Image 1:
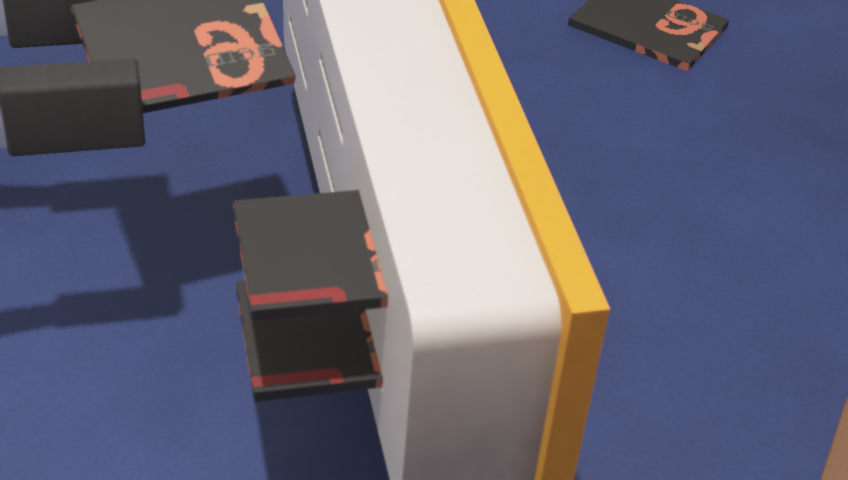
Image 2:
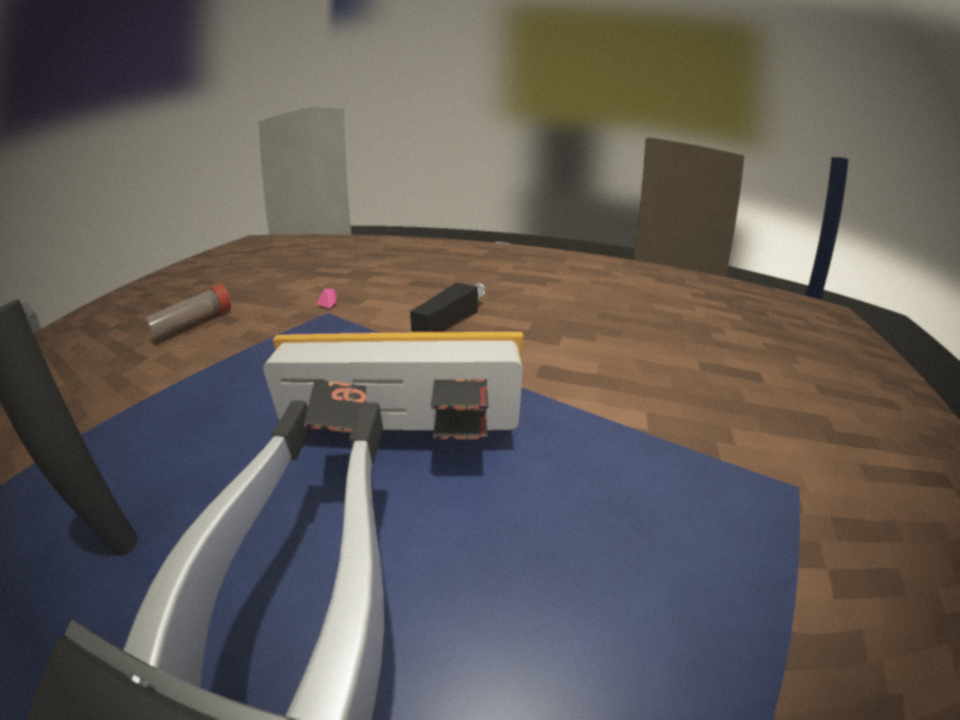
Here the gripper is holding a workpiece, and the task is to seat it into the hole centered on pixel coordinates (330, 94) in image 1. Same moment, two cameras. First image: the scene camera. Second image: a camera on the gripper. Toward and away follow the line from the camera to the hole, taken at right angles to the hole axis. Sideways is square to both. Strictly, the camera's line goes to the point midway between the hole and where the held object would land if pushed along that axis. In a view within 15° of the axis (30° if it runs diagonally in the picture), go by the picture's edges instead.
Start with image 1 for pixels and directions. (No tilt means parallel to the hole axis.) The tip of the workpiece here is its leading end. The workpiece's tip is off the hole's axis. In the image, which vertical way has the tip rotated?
Up
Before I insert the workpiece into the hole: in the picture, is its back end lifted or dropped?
Dropped
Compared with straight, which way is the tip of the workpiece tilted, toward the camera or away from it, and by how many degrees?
Away from the camera, 10°
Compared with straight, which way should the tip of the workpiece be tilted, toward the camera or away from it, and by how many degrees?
Toward the camera, 10°
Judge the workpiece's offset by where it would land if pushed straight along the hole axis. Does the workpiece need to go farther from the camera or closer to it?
Closer to the camera, by 11 mm.
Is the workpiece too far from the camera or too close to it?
Too far from the camera, by 11 mm.
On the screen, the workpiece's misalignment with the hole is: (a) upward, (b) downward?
(a) upward
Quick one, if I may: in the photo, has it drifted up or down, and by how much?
Up, 12 mm
